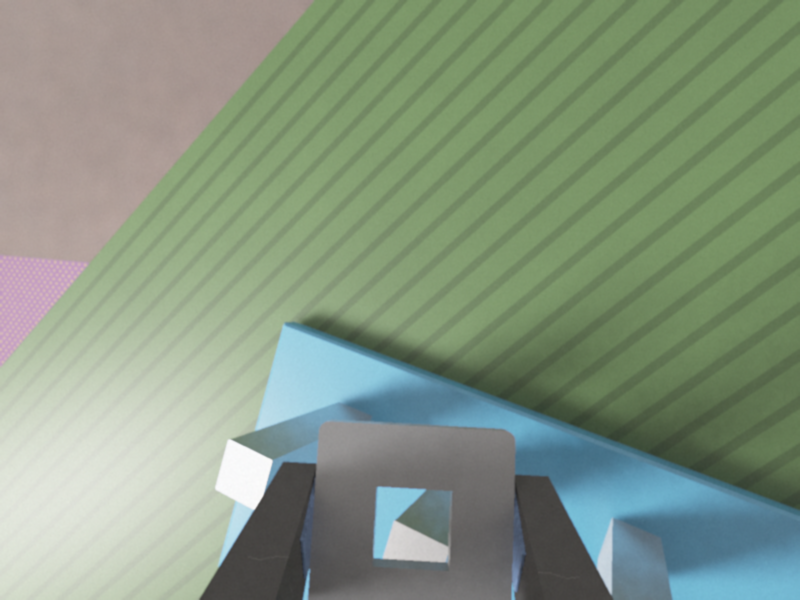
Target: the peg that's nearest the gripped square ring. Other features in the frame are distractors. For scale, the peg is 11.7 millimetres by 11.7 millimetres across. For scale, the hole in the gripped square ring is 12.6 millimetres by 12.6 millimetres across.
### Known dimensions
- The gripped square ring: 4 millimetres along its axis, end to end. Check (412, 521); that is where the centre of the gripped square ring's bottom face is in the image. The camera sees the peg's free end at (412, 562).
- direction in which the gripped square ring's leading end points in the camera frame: [0.02, 0.13, 0.99]
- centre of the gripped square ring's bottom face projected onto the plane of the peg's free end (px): (430, 502)
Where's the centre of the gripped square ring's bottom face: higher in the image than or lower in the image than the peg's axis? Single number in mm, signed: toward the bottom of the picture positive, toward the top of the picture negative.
-12
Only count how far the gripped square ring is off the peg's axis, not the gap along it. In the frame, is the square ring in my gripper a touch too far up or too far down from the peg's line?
up
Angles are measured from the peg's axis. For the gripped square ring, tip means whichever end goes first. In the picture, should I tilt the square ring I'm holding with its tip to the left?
No
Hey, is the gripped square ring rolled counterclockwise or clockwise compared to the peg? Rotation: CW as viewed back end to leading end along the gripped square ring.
counterclockwise
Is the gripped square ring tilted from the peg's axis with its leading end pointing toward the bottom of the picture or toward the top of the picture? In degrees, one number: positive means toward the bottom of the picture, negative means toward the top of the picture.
7
